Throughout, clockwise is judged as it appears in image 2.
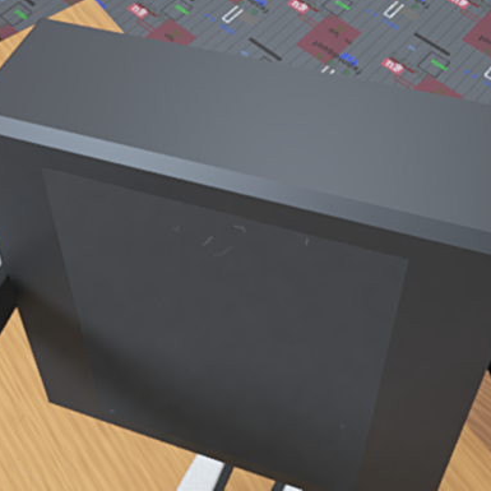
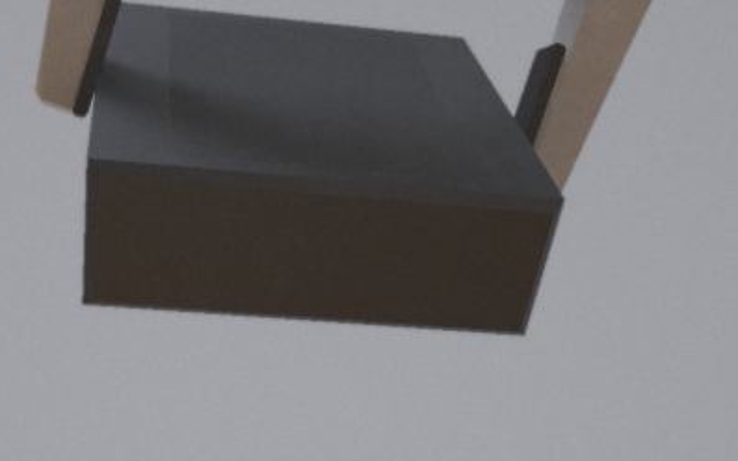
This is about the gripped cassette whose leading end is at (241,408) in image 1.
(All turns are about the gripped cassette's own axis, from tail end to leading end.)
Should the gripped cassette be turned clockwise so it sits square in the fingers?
yes
